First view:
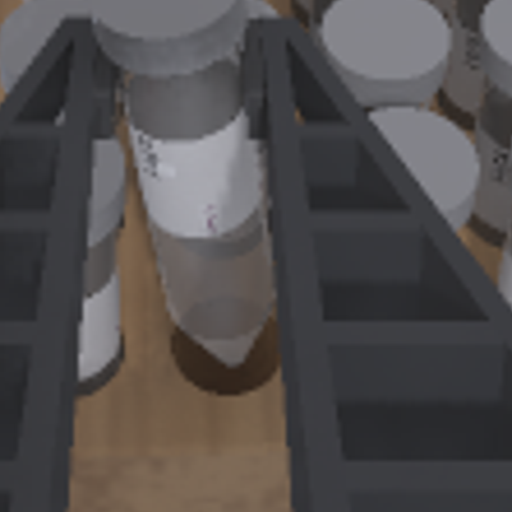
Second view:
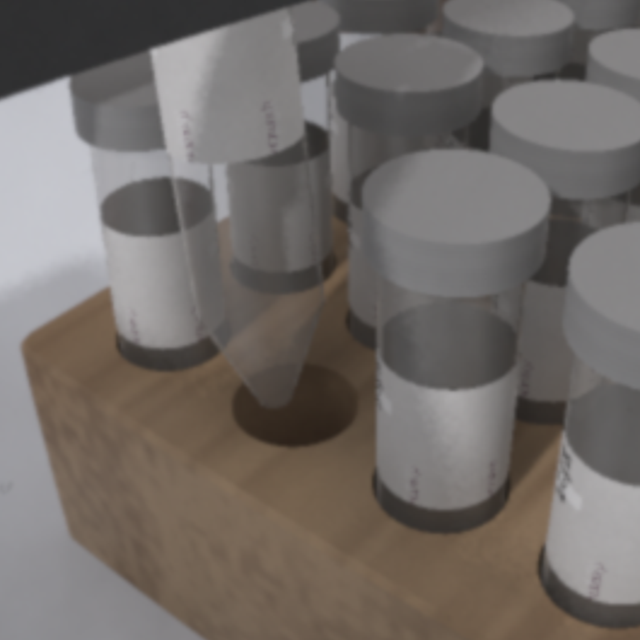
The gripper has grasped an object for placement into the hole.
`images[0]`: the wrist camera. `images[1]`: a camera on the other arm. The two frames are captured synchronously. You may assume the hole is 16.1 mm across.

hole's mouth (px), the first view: (227, 344)
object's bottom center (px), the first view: (232, 353)
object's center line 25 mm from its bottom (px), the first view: (211, 236)
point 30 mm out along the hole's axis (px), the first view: (231, 207)
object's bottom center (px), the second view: (275, 399)
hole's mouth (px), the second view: (295, 403)
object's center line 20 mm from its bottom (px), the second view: (252, 253)
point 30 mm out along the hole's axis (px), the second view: (283, 196)
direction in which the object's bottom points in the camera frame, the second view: [0.07, 0.89, 0.45]
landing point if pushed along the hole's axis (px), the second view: (277, 421)
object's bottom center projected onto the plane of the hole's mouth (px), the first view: (232, 368)
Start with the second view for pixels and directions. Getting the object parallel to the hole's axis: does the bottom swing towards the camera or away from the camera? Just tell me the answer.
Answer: away
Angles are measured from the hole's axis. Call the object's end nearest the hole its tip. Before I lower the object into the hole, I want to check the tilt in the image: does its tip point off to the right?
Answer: Yes
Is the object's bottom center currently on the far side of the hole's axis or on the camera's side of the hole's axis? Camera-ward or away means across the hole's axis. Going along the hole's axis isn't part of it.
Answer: camera's side
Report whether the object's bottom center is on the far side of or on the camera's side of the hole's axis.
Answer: camera's side
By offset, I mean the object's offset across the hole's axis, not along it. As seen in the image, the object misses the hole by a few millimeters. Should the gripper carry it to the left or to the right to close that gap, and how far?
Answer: To the right, 2.4 mm
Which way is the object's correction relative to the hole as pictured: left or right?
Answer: Right
